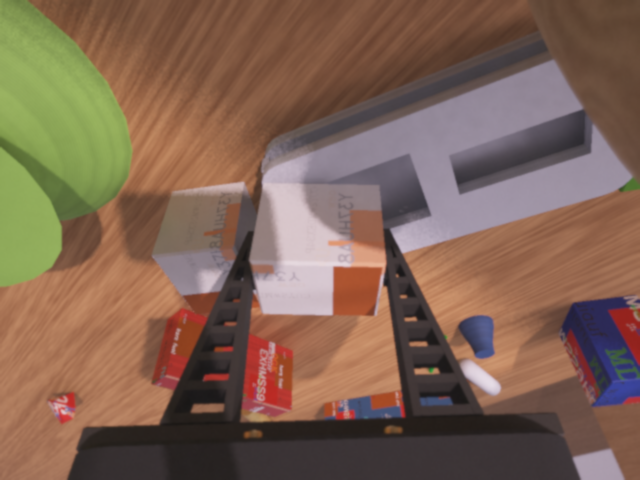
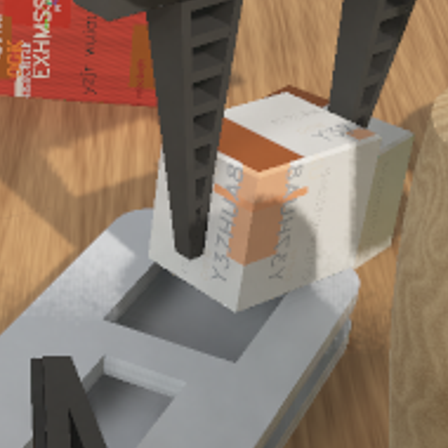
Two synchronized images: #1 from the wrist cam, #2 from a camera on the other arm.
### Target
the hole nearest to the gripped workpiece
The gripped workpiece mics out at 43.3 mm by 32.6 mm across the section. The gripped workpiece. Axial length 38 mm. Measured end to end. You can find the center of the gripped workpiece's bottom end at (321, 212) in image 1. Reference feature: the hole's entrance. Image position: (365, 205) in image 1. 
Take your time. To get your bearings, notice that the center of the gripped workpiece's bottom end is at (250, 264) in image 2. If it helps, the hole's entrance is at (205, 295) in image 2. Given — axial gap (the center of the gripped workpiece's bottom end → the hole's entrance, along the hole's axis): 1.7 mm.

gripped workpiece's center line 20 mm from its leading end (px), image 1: (320, 251)
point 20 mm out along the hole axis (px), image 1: (370, 242)
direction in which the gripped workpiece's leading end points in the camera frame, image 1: [0.02, -0.76, 0.65]
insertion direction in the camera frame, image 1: [-0.03, -0.74, 0.67]
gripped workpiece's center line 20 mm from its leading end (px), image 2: (262, 196)
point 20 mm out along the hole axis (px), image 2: (213, 227)
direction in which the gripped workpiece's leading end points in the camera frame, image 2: [-0.05, 0.82, 0.56]
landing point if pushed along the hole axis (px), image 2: (250, 270)
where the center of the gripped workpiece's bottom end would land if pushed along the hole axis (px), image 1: (321, 209)

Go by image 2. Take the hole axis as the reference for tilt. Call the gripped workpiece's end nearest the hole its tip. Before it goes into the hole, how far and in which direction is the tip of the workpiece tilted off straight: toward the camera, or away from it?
3° toward the camera

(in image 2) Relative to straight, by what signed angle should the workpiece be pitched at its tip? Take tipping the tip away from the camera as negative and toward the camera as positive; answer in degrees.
-3°

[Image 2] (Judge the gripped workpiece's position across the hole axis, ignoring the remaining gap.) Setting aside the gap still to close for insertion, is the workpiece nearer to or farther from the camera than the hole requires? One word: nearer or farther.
farther

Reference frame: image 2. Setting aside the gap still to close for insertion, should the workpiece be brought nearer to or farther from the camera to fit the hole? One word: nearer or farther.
nearer

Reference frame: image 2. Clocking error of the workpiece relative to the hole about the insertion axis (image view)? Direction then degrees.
CW 24 deg

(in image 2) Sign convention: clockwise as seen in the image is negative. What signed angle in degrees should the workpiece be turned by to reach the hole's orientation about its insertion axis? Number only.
24

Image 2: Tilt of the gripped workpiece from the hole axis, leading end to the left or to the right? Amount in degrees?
1 deg left

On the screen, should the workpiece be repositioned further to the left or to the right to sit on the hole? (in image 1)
It should be repositioned further to the right.

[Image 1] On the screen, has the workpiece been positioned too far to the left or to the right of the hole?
It has been positioned too far to the left.
